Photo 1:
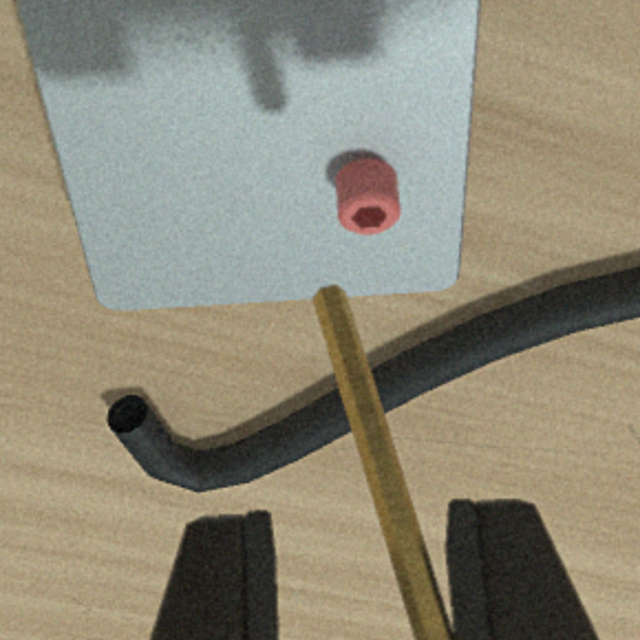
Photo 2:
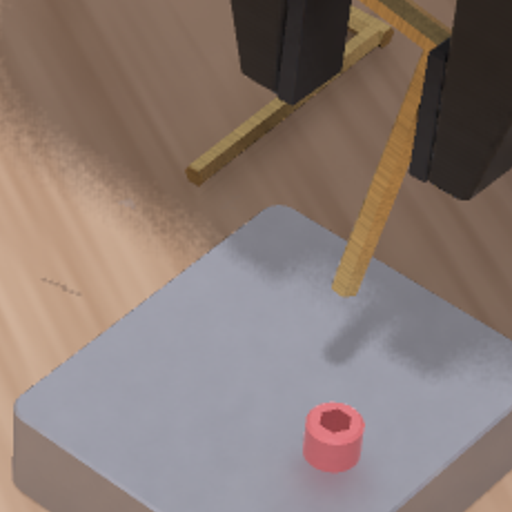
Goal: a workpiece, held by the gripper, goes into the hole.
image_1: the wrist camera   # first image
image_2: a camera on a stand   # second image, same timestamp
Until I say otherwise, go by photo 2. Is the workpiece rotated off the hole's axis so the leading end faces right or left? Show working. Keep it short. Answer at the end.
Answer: Leading end at (344, 287)
30 mm back along its center line: (423, 88)
If it were straight, that would be at (373, 59)
The difference has a component of 53.1 px right
At about 10.77 px/mm, that's 53.1 / 10.77 = 4.9 mm
Its back end leans asin(4.9 / 30) = 9° that way, so its leading end points left
So: left

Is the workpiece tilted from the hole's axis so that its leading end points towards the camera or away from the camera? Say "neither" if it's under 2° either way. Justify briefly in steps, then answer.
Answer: Leading end at (344, 287)
30 mm back along its center line: (423, 88)
If it were straight, that would be at (373, 59)
The difference has a component of 19.3 px towards the camera
At about 6.84 px/mm, that's 19.3 / 6.84 = 2.8 mm
Its back end leans asin(2.8 / 30) = 5° that way, so its leading end points away from the camera
So: away

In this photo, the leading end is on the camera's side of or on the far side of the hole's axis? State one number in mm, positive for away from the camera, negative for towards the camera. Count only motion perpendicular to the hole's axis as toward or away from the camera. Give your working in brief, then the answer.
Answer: Photo 2: leading end at (344, 287), hole at (335, 420)
Photo 1: leading end at (328, 293), hole at (369, 217)
Let g be the gap along the axis, d the offset away from photo 2's camera, and s the offset to the right in photo 2
s ≈ -0.8 mm
In photo 2 it looks 13.5 mm out along the axis: 0.69 g + 0.72 d = 13.5
In photo 1 it looks 6.3 mm out along the axis: 0.77 g - 0.55 d - 0.33 s = 6.3
Solving: g = 12.6 mm, d = 6.7 mm
So: 6.7

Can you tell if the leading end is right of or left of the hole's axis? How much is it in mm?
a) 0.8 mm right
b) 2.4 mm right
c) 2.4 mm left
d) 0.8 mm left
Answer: d
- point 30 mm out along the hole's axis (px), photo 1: (391, 491)
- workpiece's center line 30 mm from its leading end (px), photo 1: (419, 590)
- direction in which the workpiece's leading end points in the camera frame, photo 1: [-0.21, -0.83, 0.52]
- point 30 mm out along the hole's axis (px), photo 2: (363, 206)
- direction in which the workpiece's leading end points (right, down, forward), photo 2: [-0.12, 0.59, 0.80]
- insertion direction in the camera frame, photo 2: [0.02, 0.69, 0.72]
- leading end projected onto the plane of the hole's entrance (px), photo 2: (333, 373)
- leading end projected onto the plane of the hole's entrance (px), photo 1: (321, 184)

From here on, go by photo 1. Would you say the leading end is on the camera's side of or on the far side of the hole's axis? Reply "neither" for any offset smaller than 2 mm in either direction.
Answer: camera's side

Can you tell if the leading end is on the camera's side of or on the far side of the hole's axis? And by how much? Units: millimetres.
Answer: camera's side, 5.2 mm

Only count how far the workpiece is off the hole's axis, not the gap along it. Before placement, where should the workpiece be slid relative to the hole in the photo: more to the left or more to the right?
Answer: It should be slid more to the right.
